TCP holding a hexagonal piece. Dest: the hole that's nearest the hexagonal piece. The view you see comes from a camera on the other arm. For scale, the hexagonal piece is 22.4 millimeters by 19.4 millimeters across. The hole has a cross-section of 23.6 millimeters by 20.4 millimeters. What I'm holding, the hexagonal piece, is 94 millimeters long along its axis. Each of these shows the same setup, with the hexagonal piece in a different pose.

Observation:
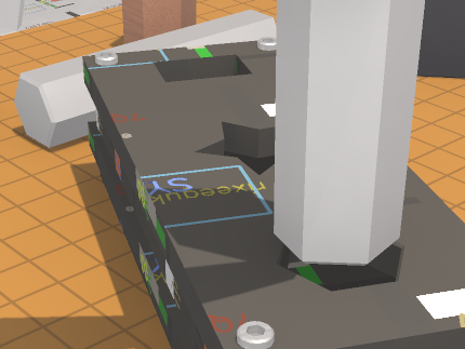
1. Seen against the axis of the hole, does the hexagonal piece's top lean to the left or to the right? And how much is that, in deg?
3° left
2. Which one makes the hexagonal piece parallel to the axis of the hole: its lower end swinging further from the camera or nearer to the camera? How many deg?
1° further
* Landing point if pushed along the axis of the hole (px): (335, 247)
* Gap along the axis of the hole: 2 mm

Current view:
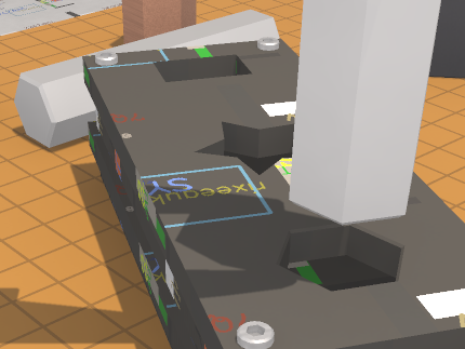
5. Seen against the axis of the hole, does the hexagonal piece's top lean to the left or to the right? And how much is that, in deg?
0°
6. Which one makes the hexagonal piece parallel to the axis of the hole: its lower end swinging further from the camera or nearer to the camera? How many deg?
0°
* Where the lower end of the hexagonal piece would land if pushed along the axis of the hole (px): (343, 254)
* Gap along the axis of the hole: 11 mm

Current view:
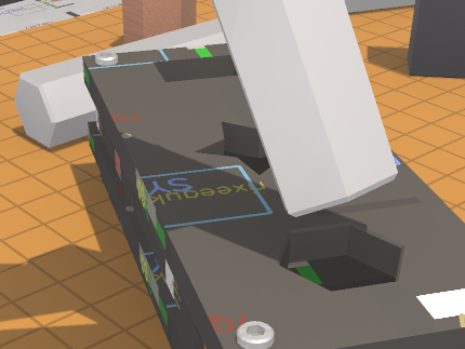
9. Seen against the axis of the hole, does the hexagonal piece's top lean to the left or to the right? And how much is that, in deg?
25° left
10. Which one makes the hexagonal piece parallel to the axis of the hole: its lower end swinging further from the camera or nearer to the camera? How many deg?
19° further
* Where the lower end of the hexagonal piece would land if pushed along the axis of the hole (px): (335, 245)
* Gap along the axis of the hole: 10 mm

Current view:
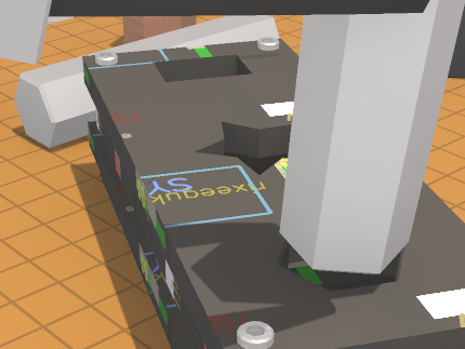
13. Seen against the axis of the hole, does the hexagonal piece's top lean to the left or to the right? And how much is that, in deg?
3° right
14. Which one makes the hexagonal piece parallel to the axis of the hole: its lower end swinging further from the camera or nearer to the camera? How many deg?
5° nearer
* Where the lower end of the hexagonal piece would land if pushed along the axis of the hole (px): (340, 262)
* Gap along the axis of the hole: 4 mm

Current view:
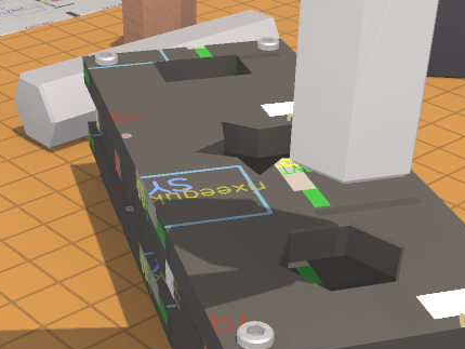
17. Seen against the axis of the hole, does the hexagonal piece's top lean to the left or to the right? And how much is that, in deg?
0°
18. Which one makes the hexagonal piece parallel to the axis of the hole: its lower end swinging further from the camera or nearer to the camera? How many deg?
0°
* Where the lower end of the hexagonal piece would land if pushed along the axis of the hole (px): (341, 254)
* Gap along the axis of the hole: 19 mm

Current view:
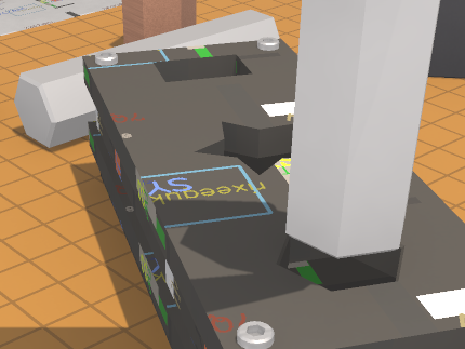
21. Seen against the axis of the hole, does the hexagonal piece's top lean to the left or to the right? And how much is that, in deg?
0°
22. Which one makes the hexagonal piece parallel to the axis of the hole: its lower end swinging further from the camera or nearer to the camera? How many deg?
0°
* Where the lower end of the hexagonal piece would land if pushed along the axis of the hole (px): (342, 255)
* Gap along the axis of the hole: 5 mm

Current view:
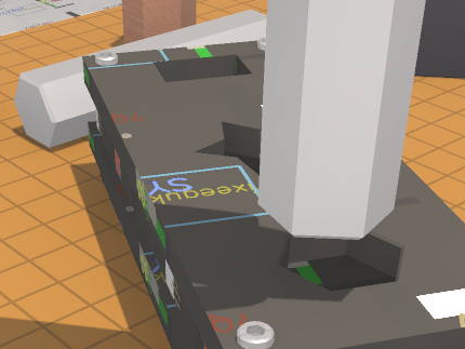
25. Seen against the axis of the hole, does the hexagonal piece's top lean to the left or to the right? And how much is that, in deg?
0°
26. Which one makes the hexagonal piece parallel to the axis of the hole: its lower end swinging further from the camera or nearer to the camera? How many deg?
0°
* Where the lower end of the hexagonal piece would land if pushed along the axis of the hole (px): (319, 271)
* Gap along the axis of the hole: 12 mm

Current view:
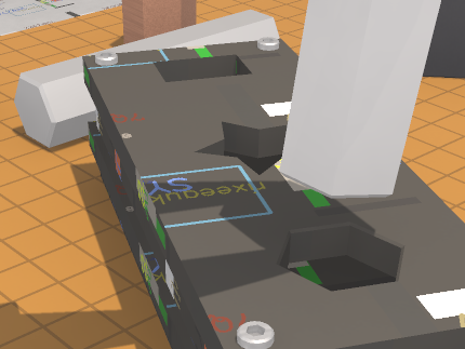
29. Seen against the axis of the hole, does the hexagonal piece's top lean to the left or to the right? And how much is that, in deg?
5° right
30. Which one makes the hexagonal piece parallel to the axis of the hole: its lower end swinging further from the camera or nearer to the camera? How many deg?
4° further
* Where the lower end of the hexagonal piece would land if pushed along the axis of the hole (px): (331, 240)
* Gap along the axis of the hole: 13 mm
